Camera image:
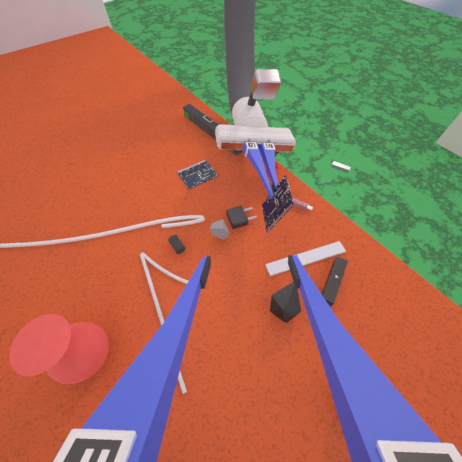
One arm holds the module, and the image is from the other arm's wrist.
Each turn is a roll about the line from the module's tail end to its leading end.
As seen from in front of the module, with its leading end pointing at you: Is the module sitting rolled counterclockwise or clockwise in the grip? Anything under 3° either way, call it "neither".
Clockwise
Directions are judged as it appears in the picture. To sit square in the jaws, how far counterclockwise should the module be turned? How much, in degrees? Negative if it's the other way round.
15
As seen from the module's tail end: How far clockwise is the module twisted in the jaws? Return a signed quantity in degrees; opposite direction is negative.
-15
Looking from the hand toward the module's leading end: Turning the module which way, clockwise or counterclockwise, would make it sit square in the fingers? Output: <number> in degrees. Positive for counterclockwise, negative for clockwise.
-15
